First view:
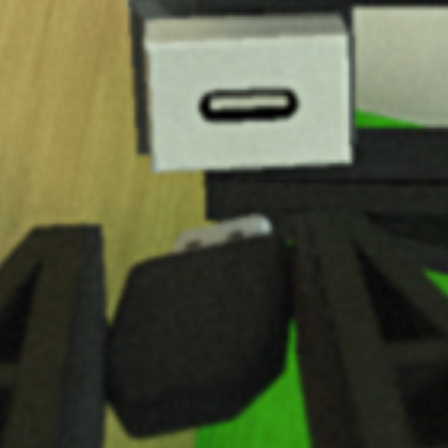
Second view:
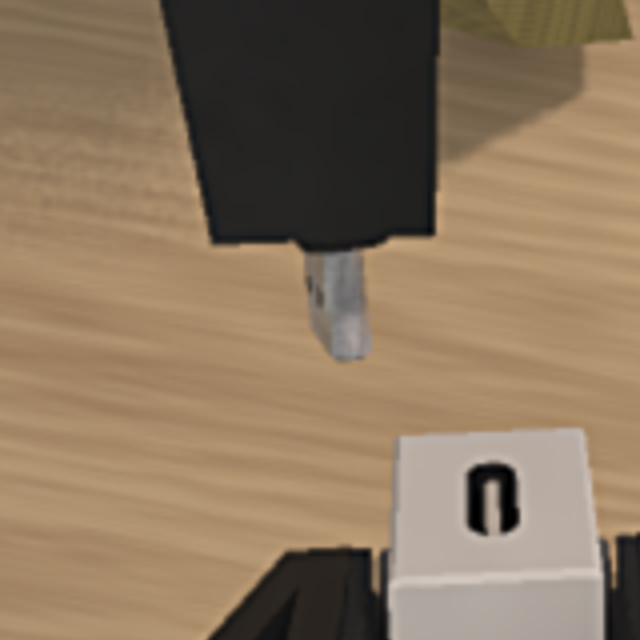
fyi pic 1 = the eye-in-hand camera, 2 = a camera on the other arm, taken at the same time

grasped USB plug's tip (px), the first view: (222, 235)
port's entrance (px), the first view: (248, 105)
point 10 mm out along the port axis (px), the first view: (254, 143)
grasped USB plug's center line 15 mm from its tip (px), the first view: (202, 320)
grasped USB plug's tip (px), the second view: (341, 342)
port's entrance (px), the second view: (492, 497)
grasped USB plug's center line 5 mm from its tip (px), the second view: (332, 259)
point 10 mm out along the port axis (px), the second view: (485, 344)
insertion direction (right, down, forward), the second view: [0.02, 0.91, 0.42]
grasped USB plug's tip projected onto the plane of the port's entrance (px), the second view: (351, 481)
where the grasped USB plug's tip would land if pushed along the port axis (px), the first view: (219, 195)
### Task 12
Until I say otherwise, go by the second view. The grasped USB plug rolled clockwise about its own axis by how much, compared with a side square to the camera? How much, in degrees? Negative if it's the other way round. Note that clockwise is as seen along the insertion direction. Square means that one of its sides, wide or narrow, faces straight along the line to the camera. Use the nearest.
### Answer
-9
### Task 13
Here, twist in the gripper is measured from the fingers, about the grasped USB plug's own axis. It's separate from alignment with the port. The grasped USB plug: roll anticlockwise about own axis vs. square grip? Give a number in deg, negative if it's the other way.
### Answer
14
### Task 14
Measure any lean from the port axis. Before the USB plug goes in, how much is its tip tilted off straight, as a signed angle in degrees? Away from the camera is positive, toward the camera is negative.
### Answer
-8°
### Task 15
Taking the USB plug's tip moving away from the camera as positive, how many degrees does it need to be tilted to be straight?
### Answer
8°
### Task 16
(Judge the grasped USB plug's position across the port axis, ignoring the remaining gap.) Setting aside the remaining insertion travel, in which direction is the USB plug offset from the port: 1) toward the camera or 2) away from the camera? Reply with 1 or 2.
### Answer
2
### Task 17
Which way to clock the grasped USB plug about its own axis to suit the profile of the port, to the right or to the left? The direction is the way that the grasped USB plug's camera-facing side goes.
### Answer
left
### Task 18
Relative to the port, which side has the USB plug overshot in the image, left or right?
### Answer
Left
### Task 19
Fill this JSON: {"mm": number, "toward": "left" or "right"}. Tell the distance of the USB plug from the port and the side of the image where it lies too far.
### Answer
{"mm": 8.2, "toward": "left"}
